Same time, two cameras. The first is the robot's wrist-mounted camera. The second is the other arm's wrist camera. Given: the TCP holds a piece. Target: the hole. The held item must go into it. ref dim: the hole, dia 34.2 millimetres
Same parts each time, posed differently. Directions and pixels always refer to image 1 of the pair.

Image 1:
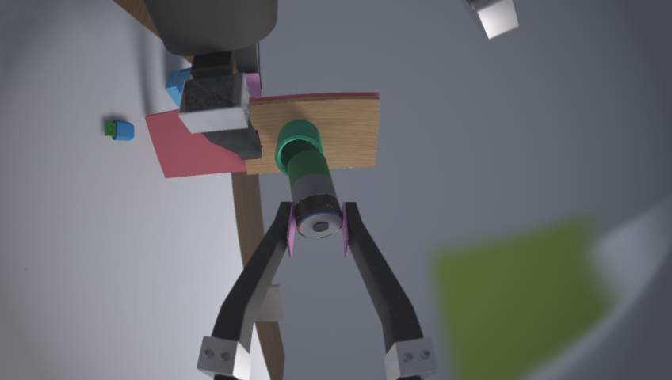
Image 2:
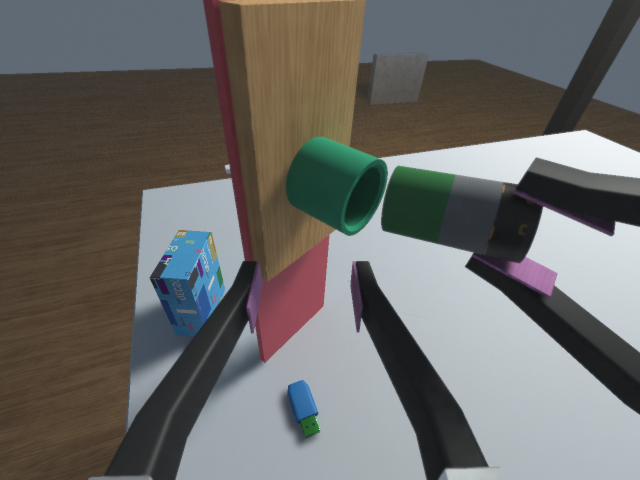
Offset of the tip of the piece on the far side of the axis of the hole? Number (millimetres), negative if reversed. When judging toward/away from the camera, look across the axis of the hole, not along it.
-1
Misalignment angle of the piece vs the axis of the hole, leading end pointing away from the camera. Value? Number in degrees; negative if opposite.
-13
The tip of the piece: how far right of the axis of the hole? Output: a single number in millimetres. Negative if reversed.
7
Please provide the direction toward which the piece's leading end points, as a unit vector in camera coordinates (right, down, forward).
[-0.22, -0.74, 0.64]

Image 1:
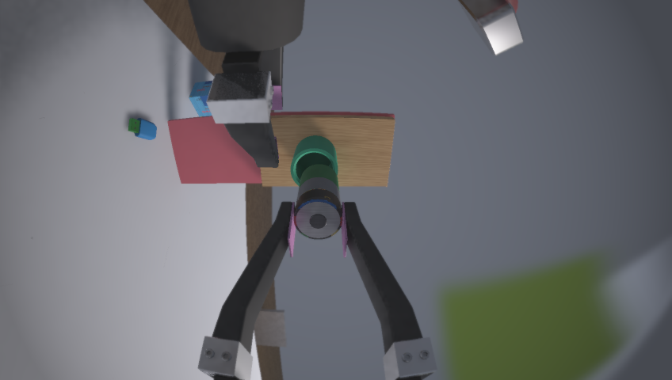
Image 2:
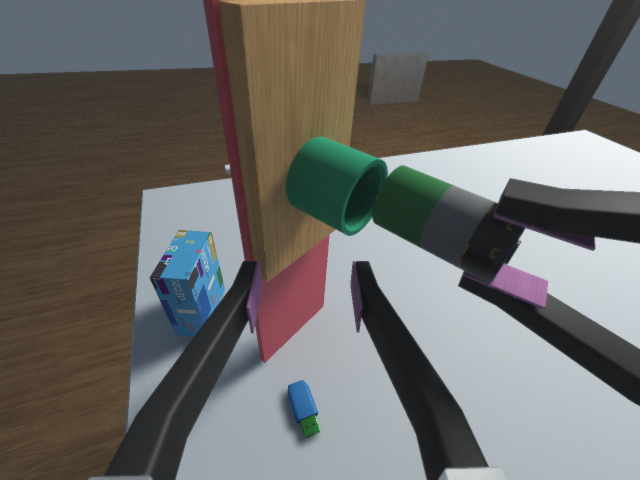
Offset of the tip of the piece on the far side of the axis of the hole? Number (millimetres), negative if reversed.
5
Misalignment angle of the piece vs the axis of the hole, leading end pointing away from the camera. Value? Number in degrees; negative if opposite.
2
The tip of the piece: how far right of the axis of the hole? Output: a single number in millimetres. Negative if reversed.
5
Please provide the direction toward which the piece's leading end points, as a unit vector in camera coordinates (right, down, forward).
[-0.03, -0.46, 0.89]
